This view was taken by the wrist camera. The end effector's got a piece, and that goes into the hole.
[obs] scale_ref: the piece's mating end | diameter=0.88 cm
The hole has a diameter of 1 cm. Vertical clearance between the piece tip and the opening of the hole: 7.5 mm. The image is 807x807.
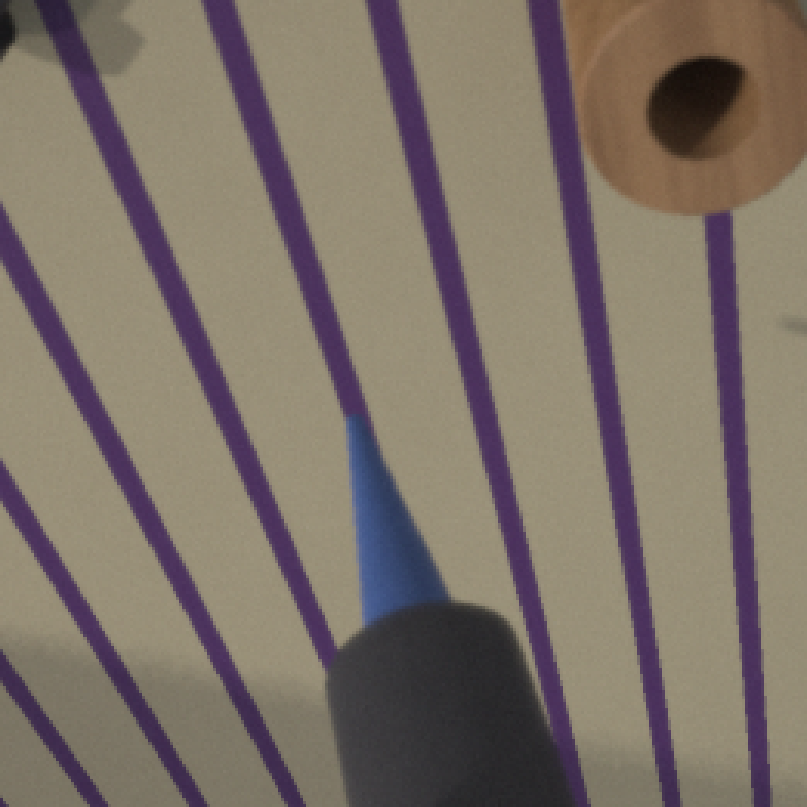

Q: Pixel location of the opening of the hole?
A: [703, 109]

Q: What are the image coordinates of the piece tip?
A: [355, 421]

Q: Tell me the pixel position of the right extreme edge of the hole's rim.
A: [759, 106]

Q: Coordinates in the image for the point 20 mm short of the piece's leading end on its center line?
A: [395, 566]

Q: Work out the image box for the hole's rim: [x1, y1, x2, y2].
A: [646, 55, 759, 160]

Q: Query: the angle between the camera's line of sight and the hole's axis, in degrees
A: 29

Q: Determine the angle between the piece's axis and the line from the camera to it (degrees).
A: 40

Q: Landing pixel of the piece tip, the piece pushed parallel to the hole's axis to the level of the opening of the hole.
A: [360, 373]

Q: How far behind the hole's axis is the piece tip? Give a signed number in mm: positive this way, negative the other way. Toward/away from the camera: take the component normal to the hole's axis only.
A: 27.2

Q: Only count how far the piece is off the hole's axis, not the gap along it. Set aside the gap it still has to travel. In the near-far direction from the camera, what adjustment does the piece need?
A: Move it nearer the camera.

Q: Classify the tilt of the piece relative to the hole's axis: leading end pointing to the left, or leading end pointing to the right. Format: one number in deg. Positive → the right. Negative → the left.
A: -13

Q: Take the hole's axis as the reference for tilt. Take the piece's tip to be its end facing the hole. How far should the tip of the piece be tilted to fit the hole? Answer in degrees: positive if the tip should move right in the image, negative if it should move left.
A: +13°

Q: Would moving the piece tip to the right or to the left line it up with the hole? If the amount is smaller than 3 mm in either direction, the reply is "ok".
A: right

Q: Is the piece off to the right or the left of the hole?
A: It's off to the left.
